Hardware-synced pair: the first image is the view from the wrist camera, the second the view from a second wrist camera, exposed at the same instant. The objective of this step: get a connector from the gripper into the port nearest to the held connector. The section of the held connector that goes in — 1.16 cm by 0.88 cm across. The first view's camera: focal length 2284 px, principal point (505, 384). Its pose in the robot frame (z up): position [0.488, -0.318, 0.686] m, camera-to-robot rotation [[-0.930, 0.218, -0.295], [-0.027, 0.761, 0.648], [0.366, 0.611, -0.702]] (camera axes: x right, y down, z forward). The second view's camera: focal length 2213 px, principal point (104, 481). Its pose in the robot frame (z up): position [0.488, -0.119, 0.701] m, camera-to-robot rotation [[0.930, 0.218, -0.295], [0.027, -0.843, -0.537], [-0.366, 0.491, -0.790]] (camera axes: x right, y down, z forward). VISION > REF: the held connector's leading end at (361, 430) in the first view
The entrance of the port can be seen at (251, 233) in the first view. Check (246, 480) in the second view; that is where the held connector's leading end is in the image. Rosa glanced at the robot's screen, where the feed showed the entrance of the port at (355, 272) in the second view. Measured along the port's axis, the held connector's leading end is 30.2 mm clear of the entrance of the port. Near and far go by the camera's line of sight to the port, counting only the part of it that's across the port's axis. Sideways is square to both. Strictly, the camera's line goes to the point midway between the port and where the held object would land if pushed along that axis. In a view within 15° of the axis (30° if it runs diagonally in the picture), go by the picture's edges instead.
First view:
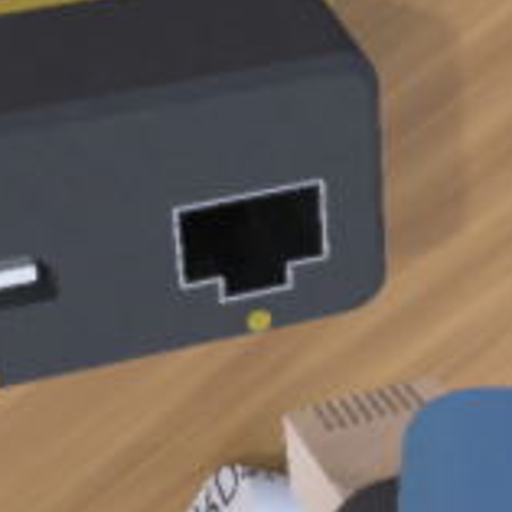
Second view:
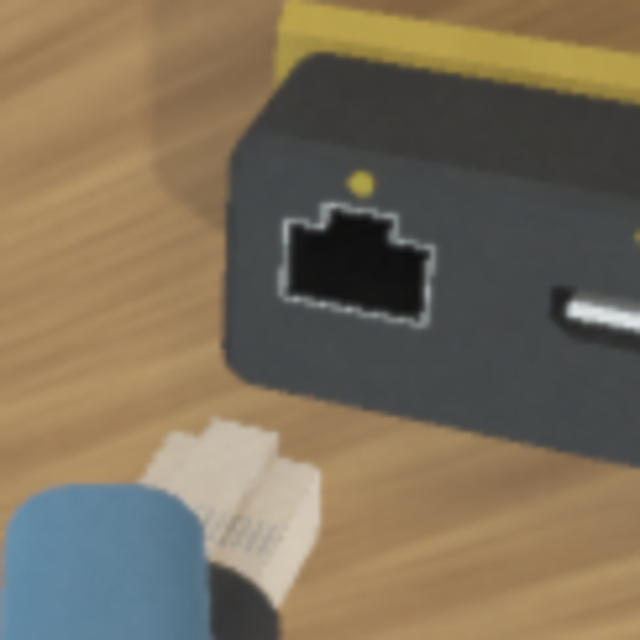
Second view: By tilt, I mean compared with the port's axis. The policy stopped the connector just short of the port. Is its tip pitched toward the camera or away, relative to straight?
Its tip is pitched toward the camera.

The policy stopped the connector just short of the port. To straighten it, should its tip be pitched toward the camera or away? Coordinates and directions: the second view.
Its tip should be pitched away from the camera.

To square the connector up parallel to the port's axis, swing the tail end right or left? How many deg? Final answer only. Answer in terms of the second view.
Right, 0.3°

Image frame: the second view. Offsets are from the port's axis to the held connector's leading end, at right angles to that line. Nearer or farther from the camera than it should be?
farther

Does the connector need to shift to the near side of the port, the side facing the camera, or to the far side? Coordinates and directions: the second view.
near

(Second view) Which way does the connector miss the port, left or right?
right

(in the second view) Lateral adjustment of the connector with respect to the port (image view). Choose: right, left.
Left
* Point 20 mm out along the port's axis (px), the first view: (325, 364)
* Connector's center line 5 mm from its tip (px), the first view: (385, 464)
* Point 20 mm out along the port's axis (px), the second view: (282, 395)
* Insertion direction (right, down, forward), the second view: [0.37, -0.55, 0.75]
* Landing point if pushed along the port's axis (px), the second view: (361, 284)
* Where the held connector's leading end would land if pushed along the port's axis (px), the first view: (244, 223)
